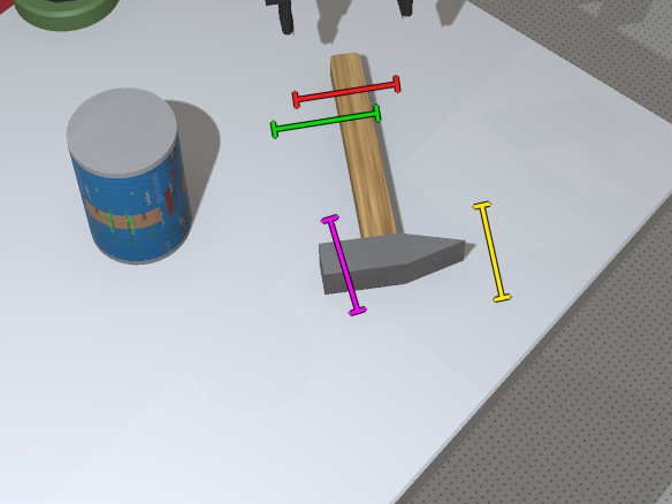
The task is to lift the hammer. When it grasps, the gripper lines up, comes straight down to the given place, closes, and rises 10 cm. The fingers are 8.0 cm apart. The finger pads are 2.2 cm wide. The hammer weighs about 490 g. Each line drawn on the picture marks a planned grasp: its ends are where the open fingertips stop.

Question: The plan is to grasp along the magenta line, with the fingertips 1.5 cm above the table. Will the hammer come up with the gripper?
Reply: Yes.
